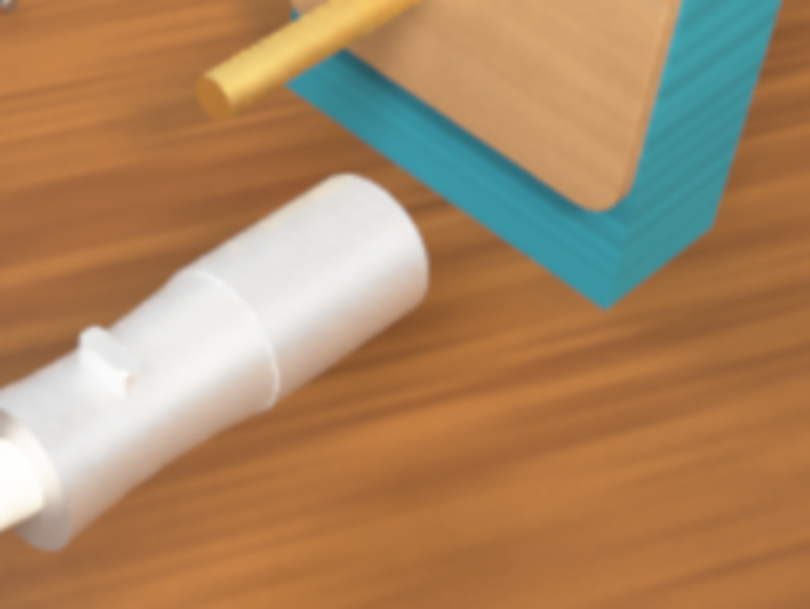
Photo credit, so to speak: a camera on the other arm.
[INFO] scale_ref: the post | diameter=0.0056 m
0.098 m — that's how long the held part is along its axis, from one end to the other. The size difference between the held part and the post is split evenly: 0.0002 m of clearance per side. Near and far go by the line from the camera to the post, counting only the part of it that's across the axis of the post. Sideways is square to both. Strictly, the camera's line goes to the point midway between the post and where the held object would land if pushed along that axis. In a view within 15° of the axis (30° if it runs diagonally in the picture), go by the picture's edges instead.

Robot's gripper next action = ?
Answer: Move the held part 23 mm up in the image and 11 mm away from the camera. Then slide it straight on.
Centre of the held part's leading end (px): (371, 242)
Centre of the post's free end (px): (212, 98)
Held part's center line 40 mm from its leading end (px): (97, 422)
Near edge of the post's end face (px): (223, 90)
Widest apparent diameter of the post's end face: 49 px
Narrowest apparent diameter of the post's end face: 27 px
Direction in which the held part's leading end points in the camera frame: [0.74, -0.38, 0.55]
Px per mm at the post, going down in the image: 8.7
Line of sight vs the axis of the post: 56°
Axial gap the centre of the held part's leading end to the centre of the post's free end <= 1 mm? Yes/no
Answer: Yes
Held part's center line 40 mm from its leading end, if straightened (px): (97, 431)
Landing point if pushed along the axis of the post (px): (373, 241)
